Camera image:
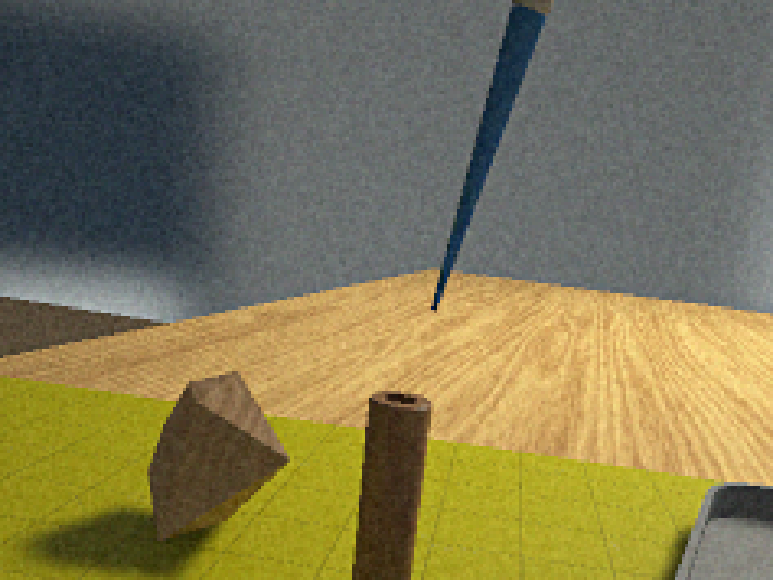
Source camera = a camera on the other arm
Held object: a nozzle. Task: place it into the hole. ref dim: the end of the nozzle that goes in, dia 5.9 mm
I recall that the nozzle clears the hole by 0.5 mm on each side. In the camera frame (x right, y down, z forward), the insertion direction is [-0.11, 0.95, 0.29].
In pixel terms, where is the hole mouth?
(401, 398)
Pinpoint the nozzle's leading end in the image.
(433, 310)
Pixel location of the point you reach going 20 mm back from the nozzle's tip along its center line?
(468, 201)
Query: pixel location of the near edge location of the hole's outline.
(400, 403)
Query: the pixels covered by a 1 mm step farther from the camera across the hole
1.2
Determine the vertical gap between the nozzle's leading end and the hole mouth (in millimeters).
18.7
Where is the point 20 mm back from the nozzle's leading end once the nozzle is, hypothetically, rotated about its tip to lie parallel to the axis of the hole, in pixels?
(446, 196)
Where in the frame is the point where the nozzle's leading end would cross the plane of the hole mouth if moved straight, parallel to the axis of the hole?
(421, 407)
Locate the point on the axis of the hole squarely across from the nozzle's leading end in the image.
(411, 304)
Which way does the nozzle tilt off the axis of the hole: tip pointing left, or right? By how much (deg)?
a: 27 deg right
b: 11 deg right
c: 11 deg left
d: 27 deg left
c
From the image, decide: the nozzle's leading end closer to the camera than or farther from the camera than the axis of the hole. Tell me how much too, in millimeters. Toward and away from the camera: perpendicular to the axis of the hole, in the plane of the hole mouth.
Unclear from this view: somewhere between 8.0 mm closer and 4.0 mm farther. A closer look or another angle would help.
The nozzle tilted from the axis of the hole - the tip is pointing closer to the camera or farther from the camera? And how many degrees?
4 deg farther
